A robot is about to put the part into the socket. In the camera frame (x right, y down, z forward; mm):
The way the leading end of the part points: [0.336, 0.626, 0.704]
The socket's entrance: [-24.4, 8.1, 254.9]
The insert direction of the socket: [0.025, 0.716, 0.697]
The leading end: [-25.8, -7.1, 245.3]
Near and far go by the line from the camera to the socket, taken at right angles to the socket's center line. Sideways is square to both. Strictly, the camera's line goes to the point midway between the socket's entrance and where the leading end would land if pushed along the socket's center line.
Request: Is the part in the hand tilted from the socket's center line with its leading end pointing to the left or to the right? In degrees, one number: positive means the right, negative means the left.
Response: 19

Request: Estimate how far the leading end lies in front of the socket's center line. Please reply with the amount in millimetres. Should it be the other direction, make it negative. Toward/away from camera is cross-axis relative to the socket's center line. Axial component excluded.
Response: -3.8

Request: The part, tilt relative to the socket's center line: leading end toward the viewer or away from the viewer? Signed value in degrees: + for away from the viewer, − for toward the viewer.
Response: 1

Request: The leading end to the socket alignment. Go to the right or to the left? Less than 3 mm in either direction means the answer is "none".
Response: none
